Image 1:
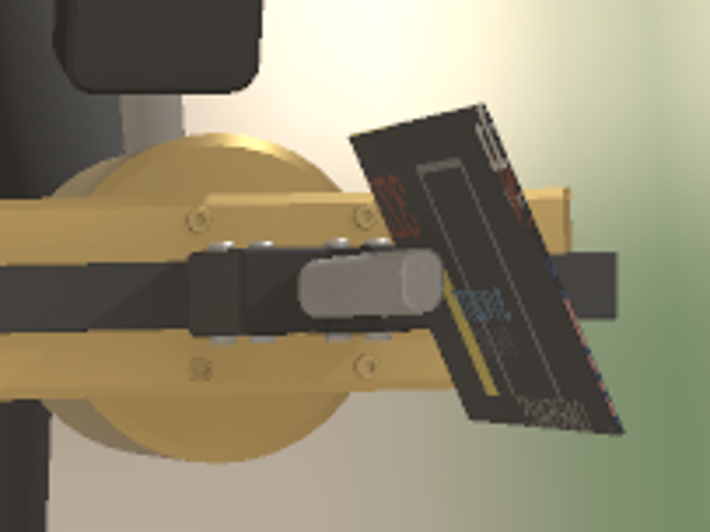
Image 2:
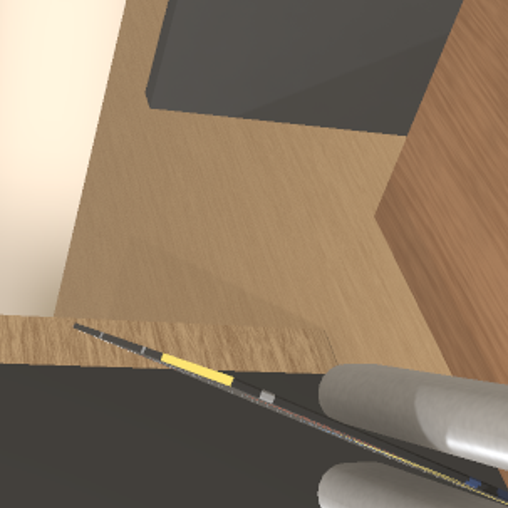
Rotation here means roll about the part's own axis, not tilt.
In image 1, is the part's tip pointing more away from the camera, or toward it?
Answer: toward
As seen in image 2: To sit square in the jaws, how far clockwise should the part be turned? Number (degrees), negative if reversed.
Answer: -23
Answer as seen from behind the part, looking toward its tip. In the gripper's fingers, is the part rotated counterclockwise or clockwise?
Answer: clockwise
